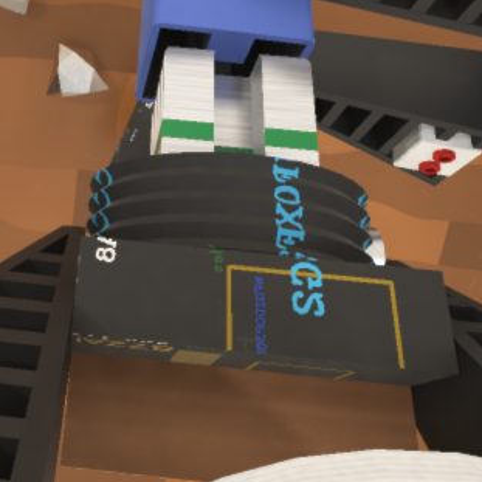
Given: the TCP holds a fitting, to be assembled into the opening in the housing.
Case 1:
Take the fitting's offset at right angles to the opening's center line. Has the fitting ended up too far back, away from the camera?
Yes
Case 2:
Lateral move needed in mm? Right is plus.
-2 mm
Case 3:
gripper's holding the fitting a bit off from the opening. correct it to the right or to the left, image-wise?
to the left
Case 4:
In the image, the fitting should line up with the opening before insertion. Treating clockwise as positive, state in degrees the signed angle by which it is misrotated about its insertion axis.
-3°
